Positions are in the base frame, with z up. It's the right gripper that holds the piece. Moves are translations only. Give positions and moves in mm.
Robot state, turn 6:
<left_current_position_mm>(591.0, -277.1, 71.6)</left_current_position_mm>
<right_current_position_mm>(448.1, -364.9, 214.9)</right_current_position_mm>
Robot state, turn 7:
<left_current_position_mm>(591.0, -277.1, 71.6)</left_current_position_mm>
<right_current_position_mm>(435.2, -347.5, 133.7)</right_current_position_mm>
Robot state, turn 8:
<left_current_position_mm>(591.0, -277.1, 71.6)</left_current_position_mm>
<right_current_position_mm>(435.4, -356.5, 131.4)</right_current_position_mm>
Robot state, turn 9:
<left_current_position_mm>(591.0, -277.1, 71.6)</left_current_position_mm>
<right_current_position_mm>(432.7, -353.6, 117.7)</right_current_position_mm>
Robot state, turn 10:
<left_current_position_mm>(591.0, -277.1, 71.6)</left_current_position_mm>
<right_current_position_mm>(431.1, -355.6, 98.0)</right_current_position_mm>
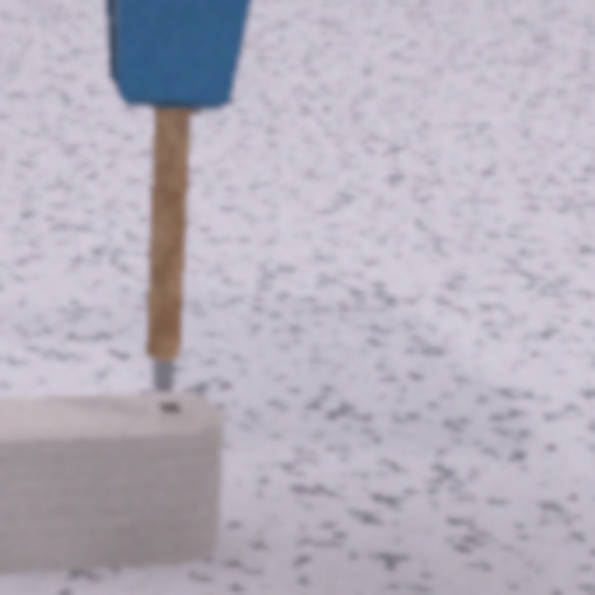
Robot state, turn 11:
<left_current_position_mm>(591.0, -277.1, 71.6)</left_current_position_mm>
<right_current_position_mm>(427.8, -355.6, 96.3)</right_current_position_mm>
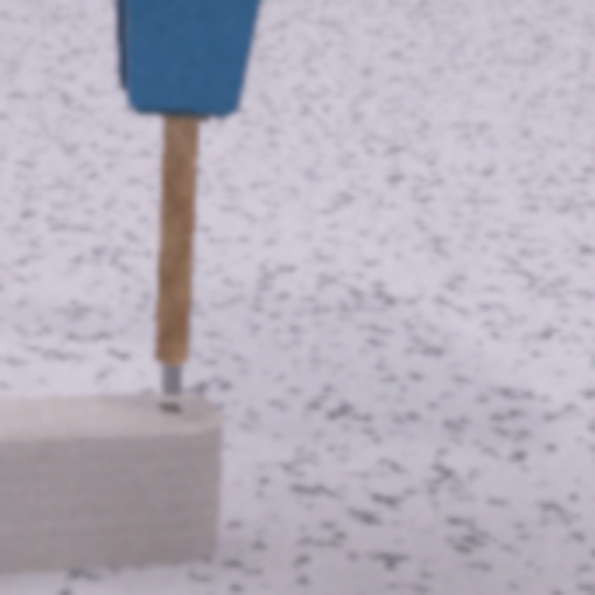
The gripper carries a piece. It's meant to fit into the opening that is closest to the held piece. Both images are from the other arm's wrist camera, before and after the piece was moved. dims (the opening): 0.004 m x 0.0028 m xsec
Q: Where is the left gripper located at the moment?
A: (591.0, -277.1, 71.6)
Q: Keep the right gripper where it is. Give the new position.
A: (427.8, -355.6, 96.3)
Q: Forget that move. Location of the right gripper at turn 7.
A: (435.2, -347.5, 133.7)
